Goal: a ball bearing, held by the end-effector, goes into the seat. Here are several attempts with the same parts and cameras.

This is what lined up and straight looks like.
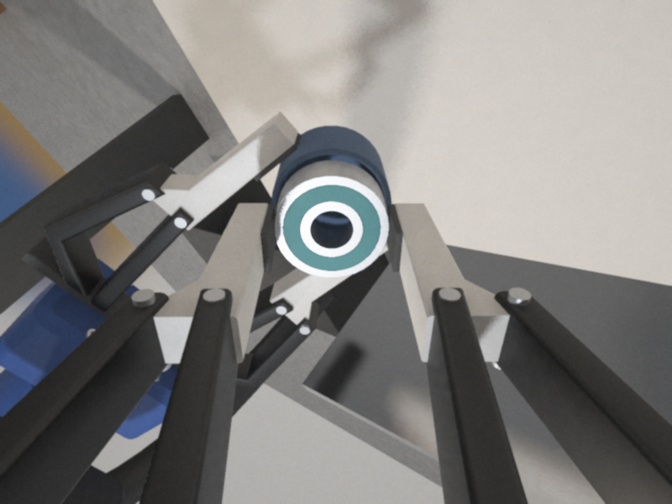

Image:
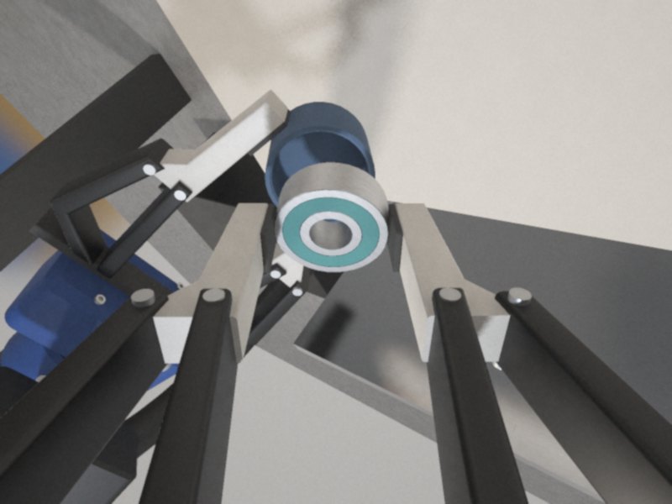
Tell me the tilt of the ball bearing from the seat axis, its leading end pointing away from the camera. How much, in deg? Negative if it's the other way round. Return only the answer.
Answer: -10.6
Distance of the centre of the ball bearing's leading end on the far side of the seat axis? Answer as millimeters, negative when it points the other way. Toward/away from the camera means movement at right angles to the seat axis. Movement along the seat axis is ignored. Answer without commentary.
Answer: -1

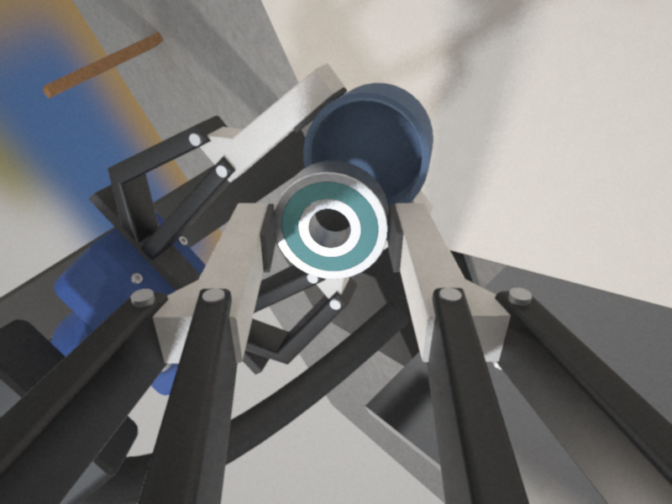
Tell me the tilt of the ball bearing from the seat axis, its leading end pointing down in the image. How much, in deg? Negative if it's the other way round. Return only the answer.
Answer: -0.1
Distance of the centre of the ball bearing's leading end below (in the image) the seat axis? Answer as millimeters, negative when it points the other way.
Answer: 18

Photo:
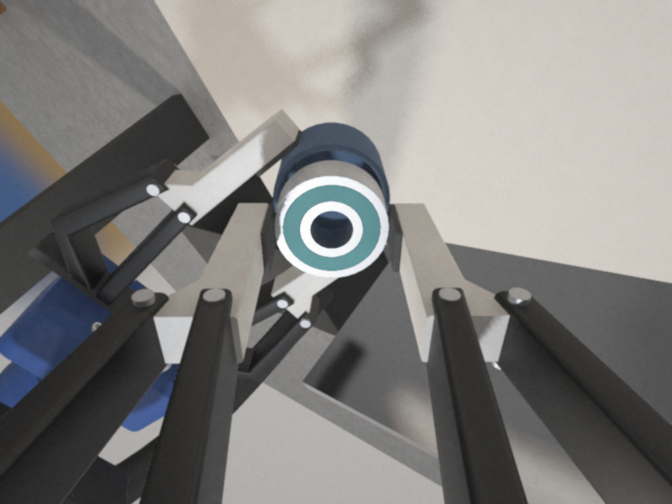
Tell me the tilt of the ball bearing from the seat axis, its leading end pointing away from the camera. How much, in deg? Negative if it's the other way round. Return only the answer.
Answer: 0.0
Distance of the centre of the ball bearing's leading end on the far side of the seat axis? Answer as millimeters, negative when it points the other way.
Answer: 0

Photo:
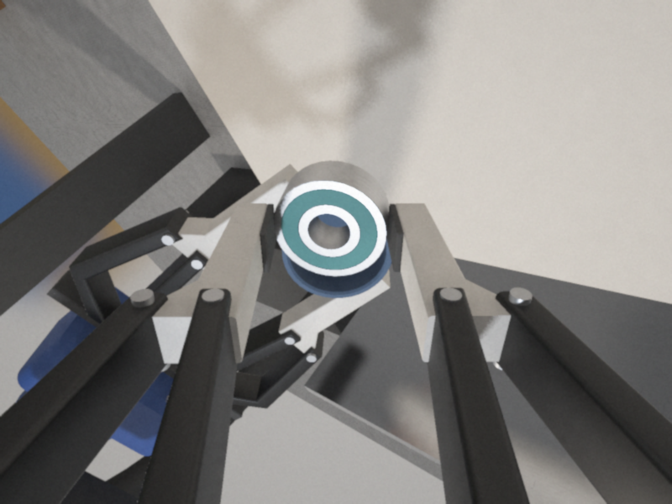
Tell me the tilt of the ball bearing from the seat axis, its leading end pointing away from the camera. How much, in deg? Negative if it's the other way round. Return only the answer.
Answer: -5.1
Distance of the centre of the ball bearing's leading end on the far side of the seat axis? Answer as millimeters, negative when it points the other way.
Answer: -21

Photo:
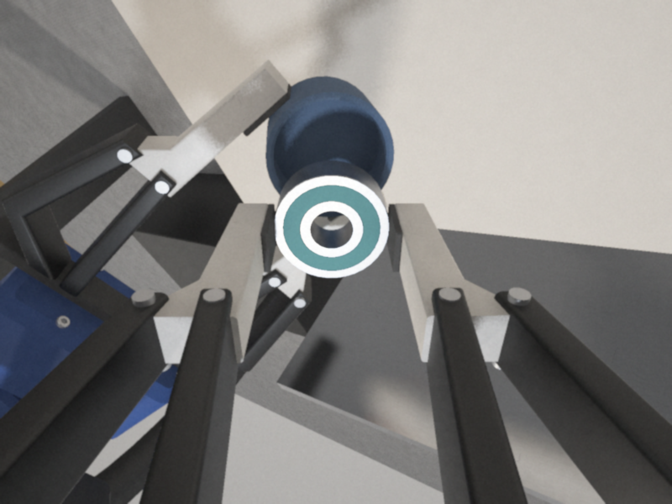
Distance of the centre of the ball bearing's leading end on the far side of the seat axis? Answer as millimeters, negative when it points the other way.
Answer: 17

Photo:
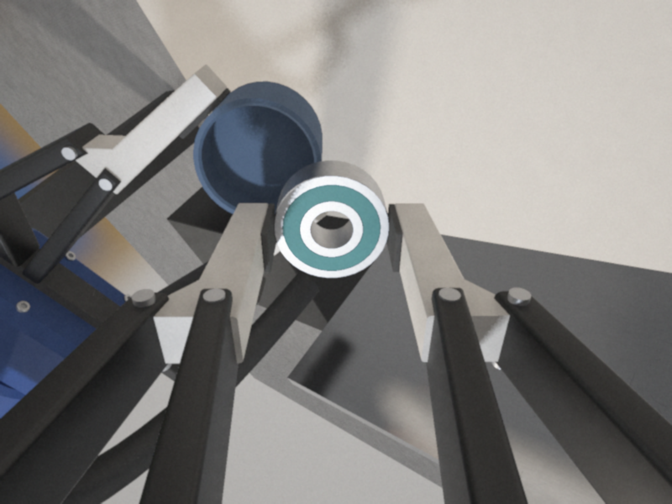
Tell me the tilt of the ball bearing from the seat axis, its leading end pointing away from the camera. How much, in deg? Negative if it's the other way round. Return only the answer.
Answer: 0.0
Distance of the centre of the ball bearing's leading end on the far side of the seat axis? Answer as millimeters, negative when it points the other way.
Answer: 11

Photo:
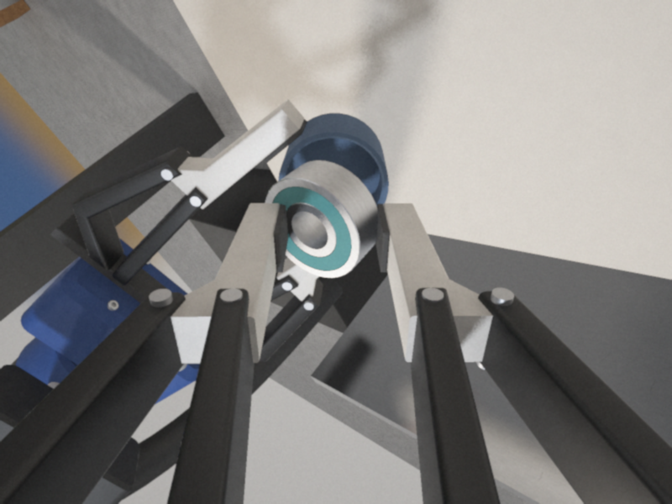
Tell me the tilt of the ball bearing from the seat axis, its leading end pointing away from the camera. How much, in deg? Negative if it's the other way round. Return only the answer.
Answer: -9.6
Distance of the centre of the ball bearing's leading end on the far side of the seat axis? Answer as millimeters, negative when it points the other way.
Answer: 0
